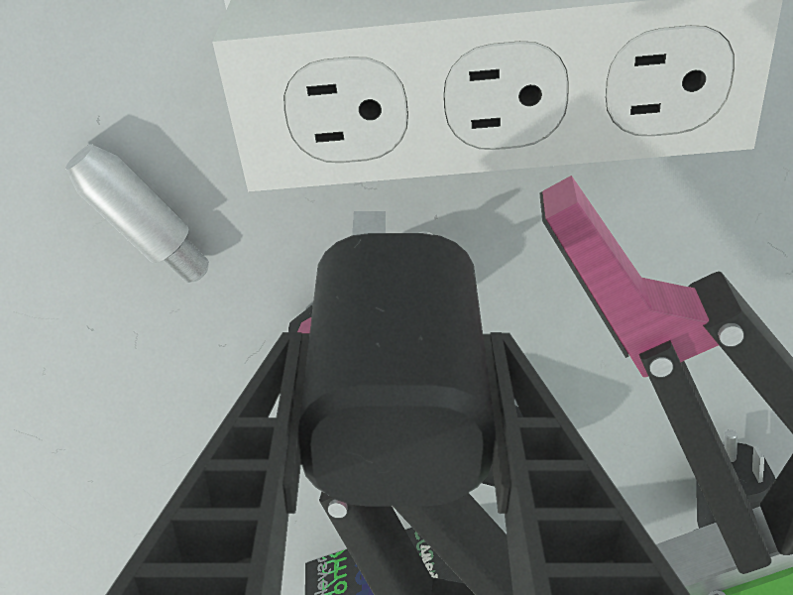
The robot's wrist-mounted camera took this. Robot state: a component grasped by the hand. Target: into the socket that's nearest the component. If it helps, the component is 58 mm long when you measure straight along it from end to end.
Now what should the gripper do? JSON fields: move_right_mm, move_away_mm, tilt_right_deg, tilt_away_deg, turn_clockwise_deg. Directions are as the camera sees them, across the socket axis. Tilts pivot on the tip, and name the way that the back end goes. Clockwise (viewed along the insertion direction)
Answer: {"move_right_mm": -12.1, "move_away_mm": -3.2, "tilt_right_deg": 0, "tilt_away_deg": 0, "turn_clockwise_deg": -6}

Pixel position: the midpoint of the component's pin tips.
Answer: [395, 239]

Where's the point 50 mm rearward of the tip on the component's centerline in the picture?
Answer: [396, 421]

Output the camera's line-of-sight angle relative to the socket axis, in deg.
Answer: 26°

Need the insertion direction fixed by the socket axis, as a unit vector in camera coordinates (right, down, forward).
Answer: [0.00, -0.62, 0.78]

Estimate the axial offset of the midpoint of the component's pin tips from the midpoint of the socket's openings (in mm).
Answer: 50 mm

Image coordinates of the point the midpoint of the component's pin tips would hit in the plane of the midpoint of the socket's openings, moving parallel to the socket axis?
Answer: [394, 126]

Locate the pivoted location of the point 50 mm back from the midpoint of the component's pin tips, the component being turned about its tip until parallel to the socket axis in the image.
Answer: [396, 421]

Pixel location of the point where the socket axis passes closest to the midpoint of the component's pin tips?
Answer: [335, 223]

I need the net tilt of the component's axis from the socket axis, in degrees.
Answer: 0°
